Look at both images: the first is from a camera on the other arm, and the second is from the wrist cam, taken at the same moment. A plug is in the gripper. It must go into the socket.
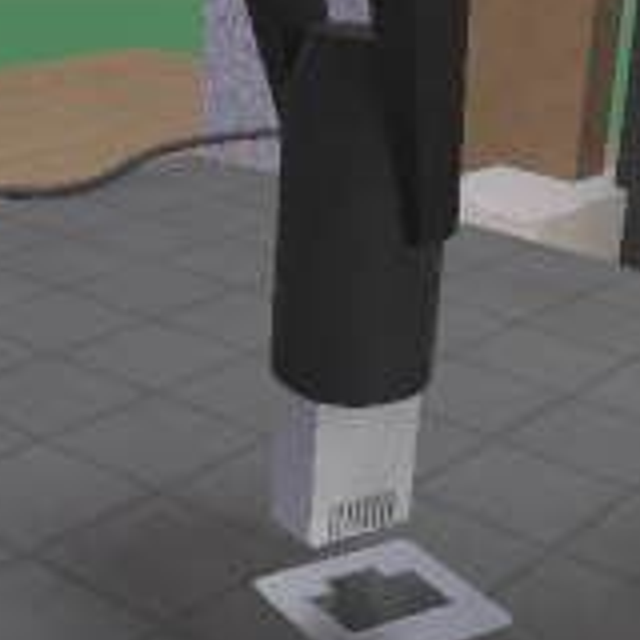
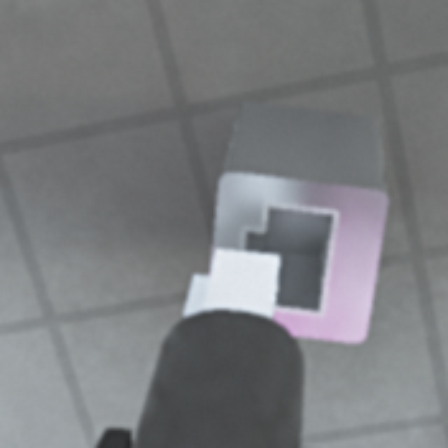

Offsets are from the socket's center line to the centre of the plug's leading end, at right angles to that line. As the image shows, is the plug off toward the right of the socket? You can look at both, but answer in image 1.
No
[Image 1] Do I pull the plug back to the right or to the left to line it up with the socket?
right
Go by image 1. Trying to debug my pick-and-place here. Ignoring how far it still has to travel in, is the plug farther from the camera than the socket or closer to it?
Farther
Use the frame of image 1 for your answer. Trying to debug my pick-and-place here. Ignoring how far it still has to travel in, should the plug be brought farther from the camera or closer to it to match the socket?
Closer
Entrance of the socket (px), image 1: (382, 601)
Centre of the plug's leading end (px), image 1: (340, 520)
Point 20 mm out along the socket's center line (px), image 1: (399, 414)
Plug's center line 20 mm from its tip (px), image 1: (354, 326)
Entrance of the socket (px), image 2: (294, 260)
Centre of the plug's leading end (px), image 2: (243, 300)
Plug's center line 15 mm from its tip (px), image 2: (231, 372)
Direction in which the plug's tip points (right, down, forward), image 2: [0.07, -0.40, 0.91]
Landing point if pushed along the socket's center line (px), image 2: (248, 271)
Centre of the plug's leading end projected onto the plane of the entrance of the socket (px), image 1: (335, 583)
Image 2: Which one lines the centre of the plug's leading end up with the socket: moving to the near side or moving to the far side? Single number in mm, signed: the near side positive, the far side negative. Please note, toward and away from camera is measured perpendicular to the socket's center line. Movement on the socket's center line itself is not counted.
2
